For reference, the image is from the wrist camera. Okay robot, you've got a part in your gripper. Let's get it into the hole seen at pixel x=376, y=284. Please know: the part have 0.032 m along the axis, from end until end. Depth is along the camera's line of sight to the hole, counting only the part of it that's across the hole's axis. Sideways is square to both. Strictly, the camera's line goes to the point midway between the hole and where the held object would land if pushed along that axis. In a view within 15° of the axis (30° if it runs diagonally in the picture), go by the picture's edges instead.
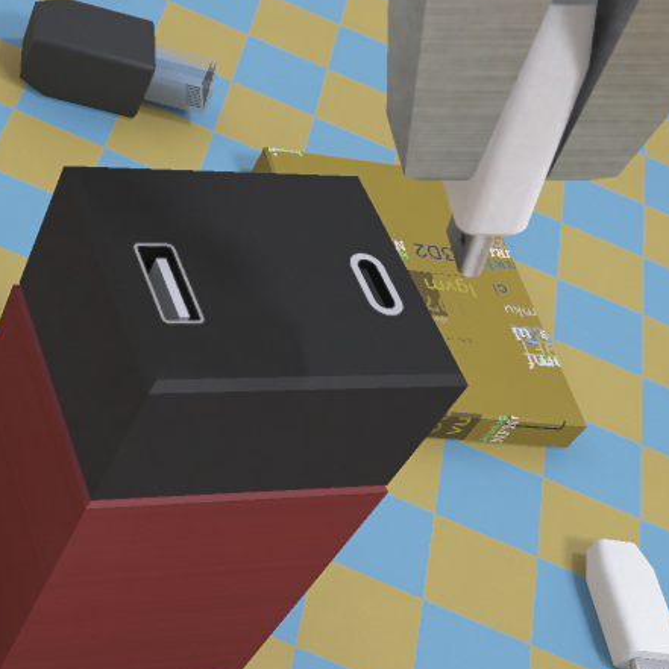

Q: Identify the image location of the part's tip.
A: (462, 252)
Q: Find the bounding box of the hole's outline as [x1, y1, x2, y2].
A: [357, 259, 394, 309]
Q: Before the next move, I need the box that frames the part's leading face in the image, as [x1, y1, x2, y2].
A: [445, 227, 480, 278]
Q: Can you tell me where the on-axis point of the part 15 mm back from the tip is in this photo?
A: (503, 135)
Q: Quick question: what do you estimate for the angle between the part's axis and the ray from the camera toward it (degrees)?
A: 51.4
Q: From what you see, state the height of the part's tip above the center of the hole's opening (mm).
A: 22.4
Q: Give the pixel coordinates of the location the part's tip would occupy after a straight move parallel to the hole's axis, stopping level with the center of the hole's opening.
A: (365, 386)
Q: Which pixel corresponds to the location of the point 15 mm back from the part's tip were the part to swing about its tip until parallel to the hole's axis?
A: (542, 143)
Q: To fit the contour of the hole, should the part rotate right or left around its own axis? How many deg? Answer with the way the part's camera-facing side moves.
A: 14.2° right
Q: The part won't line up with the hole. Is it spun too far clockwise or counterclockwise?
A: It's spun 14.2° too far clockwise.
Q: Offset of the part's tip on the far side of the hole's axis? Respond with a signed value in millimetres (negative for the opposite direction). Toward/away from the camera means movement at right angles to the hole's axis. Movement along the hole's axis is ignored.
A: -17.9
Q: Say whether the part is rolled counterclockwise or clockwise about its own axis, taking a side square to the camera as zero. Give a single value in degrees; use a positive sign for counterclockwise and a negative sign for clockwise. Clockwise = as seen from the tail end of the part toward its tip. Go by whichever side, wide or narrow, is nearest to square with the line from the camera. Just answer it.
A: 23.9
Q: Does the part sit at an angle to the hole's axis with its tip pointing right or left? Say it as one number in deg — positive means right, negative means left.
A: 13.5
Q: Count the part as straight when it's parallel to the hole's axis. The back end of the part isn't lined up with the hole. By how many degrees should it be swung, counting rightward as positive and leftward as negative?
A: +13.5°
